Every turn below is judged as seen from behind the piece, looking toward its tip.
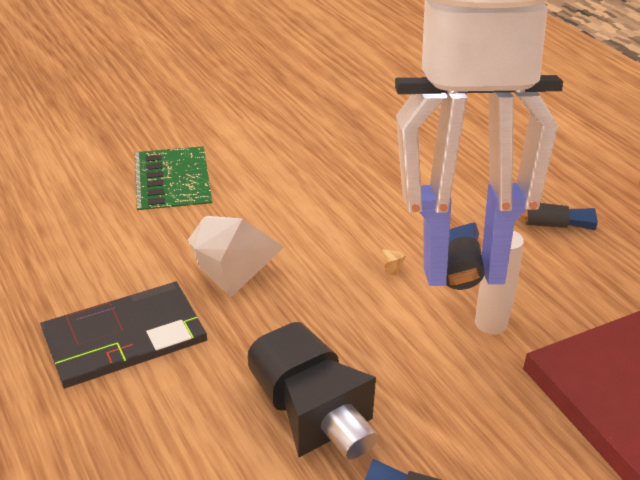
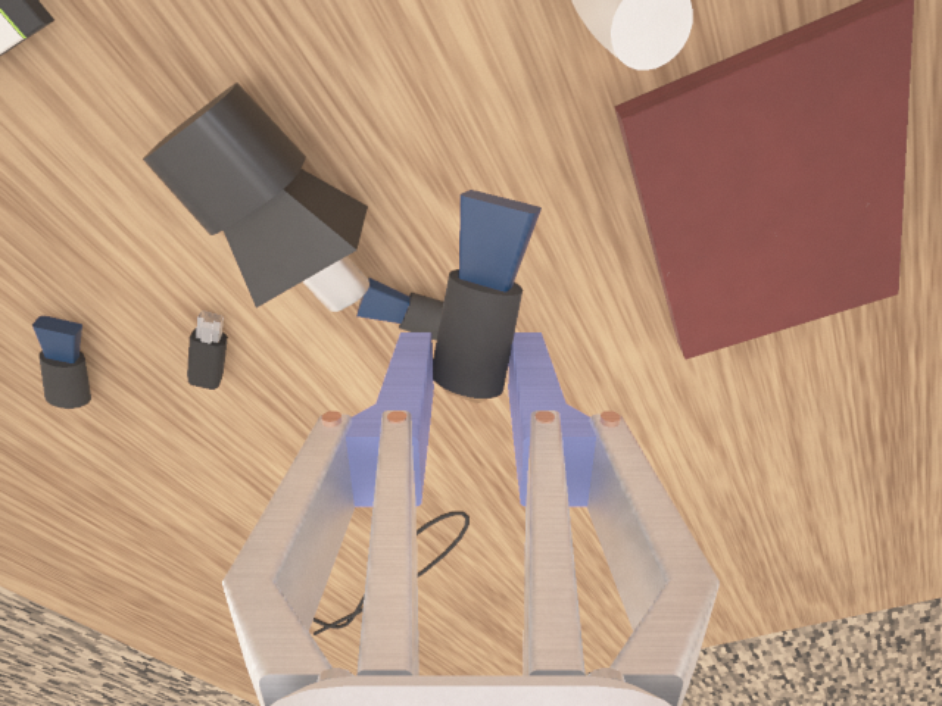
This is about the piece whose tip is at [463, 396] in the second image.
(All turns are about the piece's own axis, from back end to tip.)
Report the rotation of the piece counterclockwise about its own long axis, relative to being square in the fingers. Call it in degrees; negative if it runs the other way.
-21

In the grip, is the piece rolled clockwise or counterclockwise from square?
Clockwise
